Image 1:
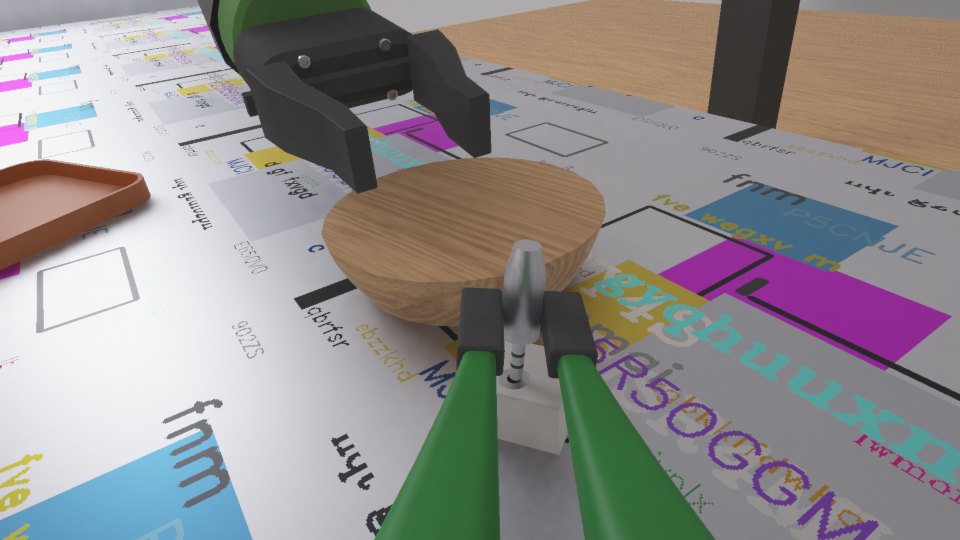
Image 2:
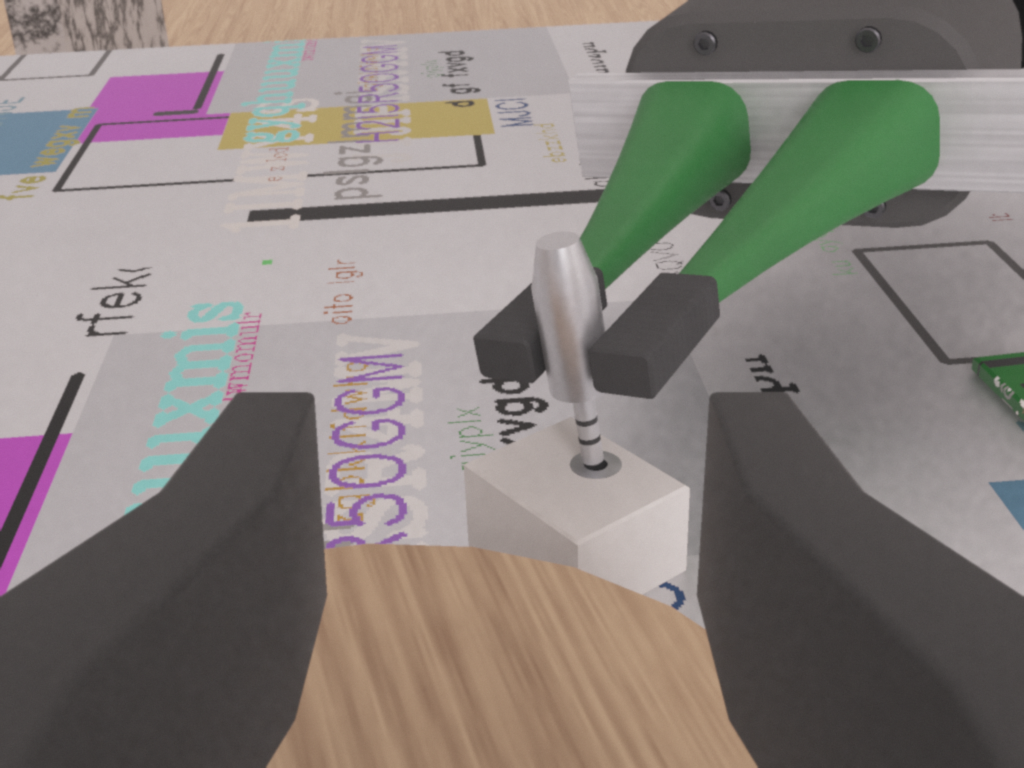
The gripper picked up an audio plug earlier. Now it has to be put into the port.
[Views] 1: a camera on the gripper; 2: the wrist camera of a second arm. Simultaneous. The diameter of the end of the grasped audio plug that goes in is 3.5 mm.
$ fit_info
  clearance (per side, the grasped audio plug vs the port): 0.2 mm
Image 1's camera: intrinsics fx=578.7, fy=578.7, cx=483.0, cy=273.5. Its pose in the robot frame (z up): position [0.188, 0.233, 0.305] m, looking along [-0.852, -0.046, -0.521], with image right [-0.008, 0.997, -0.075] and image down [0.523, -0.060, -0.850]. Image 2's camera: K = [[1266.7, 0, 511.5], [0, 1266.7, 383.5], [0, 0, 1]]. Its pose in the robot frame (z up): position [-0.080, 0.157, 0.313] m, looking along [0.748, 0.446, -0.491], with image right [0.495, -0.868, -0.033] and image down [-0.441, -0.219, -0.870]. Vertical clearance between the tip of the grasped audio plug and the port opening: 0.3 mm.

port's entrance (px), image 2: [595, 464]
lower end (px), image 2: [593, 461]
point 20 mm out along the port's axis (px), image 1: [510, 317]
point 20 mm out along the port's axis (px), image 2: [595, 354]
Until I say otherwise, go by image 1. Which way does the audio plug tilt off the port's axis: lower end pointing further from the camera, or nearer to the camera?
nearer
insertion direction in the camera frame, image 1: [0.07, 0.85, 0.52]
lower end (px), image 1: [515, 377]
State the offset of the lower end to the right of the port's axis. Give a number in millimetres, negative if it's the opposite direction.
0.5
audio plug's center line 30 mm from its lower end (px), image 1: [524, 277]
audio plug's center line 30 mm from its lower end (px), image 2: [566, 293]
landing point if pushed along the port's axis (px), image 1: [516, 378]
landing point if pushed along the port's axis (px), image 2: [593, 463]
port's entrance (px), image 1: [514, 378]
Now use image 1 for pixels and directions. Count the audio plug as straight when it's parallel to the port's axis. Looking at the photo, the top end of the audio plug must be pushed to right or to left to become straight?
left
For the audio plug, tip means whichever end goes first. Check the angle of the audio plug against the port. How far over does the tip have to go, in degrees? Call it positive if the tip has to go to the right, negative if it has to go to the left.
+6.8°
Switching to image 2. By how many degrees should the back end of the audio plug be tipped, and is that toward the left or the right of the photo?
7.7°, toward the right.
